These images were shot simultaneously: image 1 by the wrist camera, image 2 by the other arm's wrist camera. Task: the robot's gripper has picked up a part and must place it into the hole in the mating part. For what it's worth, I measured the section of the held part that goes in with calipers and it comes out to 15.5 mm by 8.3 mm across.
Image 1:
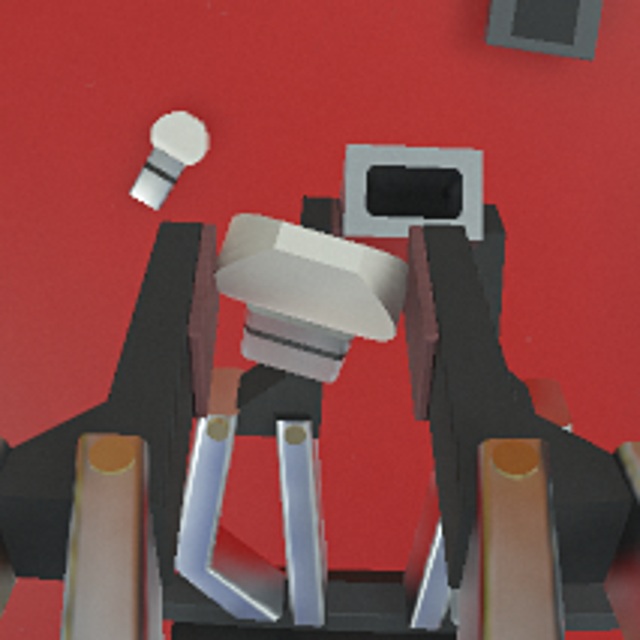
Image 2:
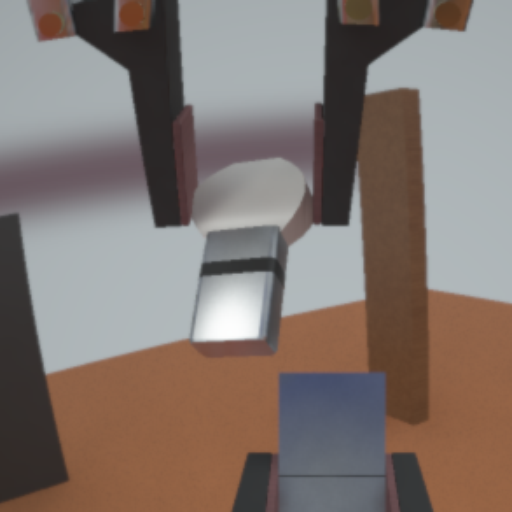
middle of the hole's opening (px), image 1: (414, 192)
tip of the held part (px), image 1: (294, 348)
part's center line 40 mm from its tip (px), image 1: (317, 254)
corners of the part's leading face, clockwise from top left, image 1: (256, 312), (345, 338), (332, 384), (242, 357)
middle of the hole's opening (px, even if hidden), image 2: (331, 376)
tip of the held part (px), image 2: (232, 348)
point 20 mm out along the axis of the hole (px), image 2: (331, 290)
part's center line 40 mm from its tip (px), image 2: (257, 175)
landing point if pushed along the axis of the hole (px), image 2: (232, 360)
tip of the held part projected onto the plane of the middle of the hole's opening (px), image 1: (294, 349)
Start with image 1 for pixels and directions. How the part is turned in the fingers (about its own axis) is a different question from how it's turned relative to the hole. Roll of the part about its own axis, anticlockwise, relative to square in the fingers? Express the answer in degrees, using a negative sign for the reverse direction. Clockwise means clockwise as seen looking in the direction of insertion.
-15.6
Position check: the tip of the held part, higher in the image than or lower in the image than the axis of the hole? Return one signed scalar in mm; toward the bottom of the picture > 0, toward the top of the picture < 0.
+25.6
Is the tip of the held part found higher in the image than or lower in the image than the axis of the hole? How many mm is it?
lower, 25.6 mm
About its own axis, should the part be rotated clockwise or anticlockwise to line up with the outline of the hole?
anticlockwise
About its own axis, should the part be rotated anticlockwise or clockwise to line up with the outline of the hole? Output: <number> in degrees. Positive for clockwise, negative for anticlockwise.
-14.0
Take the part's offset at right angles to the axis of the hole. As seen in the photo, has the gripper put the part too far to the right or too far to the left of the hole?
It has put it too far to the left.
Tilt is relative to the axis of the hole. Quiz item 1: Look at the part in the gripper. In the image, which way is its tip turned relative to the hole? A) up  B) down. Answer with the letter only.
B
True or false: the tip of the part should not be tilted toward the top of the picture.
False
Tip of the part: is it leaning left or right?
Left.
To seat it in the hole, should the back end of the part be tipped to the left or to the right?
left
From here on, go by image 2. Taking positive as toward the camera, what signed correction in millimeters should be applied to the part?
-25.3 mm
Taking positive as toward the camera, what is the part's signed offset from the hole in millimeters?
+25.3 mm
